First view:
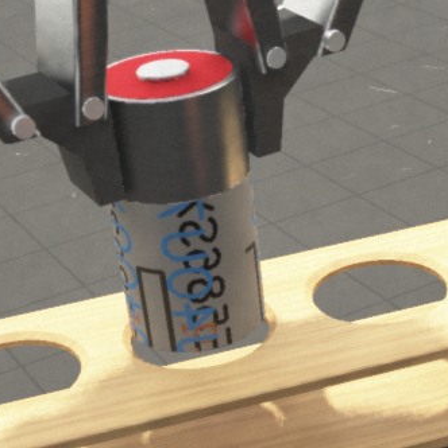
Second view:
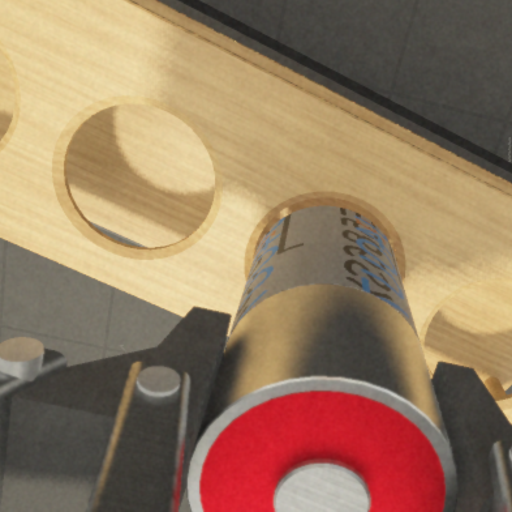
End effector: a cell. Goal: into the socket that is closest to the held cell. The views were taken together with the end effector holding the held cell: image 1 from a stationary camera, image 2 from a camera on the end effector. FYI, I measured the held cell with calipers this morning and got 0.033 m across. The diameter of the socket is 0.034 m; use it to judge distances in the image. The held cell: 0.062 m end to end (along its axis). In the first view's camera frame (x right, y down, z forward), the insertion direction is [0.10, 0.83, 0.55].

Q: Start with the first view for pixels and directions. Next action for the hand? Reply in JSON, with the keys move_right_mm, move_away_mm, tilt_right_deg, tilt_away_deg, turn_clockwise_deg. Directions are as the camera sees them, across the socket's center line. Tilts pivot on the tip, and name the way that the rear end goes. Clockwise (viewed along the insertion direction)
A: {"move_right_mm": 0.0, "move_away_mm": 0.0, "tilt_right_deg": 0, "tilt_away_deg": 0, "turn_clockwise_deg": 0}
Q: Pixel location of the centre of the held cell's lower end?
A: [198, 318]
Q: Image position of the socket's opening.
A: [199, 327]
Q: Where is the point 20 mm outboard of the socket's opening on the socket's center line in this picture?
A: [188, 253]
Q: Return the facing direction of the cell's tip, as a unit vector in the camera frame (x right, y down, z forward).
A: [0.09, 0.83, 0.55]
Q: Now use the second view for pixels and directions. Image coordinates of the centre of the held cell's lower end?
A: [324, 273]
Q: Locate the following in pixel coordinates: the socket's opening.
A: [324, 268]
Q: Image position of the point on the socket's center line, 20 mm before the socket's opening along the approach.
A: [324, 312]
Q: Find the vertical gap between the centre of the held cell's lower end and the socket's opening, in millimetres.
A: 2.5
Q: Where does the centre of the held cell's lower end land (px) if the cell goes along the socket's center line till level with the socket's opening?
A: [324, 268]
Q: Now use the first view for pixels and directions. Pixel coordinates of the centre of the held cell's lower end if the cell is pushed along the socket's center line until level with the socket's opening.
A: [199, 327]
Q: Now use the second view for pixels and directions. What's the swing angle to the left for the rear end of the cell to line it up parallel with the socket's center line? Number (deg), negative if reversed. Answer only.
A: 0
